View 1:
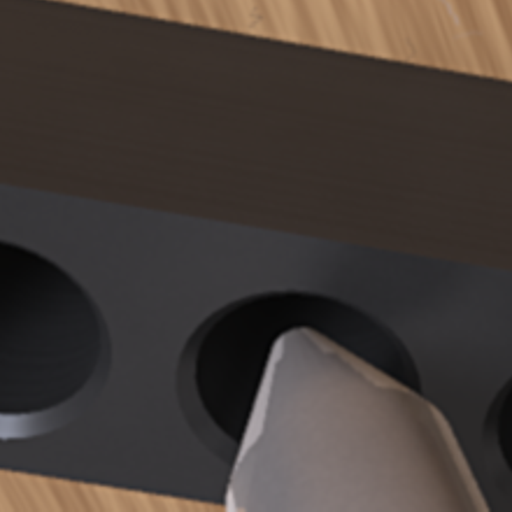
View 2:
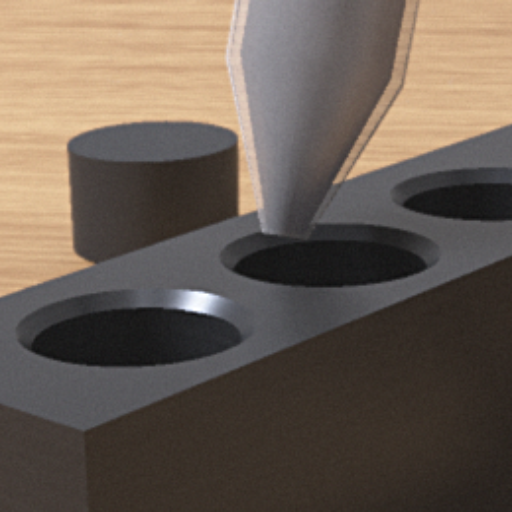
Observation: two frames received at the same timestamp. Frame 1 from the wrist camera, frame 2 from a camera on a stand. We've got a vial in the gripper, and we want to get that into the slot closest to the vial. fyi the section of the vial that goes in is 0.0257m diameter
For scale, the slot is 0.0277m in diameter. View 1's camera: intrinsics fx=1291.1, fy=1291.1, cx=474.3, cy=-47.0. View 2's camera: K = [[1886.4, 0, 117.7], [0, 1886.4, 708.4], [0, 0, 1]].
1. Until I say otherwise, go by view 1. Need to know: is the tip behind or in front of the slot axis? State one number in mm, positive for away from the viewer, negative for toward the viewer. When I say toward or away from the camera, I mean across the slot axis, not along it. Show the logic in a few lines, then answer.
View 1: tip at (298, 349), slot at (298, 392)
View 2: tip at (284, 237), slot at (329, 253)
Let g be the gap along the axis, d the offset away from view 1's camera, and s the offset to the right in view 1
s ≈ -1.3 mm
In view 1 it looks -4.8 mm out along the axis: 0.67 g + 0.74 d = -4.8
In view 2 it looks 2.4 mm out along the axis: 0.96 g - 0.19 d + 0.21 s = 2.4
Solving: g = 1.3 mm, d = -7.6 mm
Answer: -7.6
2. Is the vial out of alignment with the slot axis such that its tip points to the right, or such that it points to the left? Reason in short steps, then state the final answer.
Tip at (298, 349)
20 mm back along its center line: (337, 463)
If it were straight, that would be at (269, 470)
The difference has a component of 64.1 px to the right
At about 9.02 px/mm, that's 64.1 / 9.02 = 7.1 mm
Its back end leans asin(7.1 / 20) = 21° that way, so its tip points to the left
Answer: Left
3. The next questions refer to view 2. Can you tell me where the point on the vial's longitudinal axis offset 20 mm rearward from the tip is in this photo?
(310, 95)
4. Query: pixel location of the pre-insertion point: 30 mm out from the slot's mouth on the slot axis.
(332, 35)
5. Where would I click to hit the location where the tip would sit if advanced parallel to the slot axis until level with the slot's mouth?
(284, 246)
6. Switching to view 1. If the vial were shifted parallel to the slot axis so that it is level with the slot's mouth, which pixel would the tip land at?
(299, 342)
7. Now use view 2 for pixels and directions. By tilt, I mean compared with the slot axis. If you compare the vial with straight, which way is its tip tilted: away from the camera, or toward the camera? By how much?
Toward the camera, 19 degrees
